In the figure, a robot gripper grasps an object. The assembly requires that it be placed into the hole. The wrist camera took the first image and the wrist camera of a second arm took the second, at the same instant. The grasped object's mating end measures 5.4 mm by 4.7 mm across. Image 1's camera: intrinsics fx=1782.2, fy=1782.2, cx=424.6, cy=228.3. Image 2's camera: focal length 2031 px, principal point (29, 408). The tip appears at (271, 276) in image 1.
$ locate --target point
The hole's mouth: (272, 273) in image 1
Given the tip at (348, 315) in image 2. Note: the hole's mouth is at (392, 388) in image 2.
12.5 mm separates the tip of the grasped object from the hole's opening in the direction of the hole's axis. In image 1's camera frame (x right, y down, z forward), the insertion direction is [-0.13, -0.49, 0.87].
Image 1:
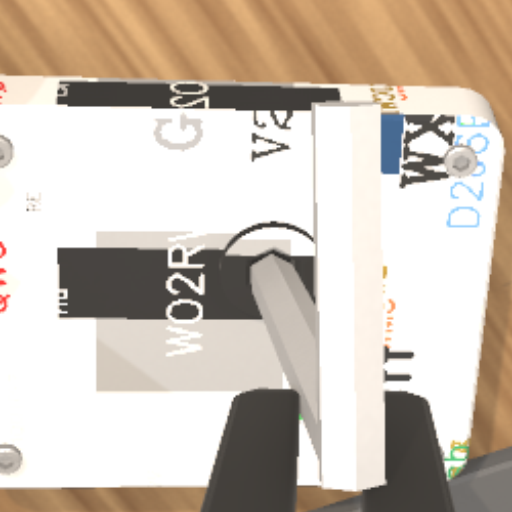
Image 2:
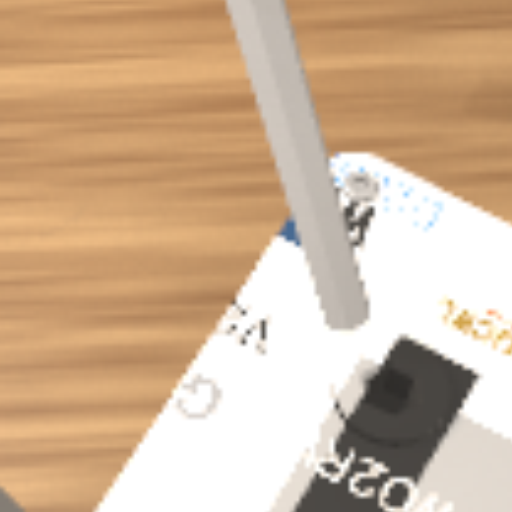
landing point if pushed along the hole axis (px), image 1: (266, 223)
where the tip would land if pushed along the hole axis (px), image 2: (333, 367)
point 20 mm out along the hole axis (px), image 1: (281, 363)
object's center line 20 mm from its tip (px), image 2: (312, 193)
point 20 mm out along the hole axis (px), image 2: (422, 305)

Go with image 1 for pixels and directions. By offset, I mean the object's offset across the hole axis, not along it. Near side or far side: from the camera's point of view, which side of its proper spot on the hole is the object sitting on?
Near side

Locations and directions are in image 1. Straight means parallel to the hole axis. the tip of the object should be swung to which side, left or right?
right

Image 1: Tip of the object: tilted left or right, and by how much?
Left by 3.7°
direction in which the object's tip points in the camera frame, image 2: [0.30, 0.58, 0.76]
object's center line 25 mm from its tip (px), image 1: (291, 319)

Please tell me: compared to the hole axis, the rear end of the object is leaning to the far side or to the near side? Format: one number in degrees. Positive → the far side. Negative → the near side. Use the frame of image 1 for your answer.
-20.4
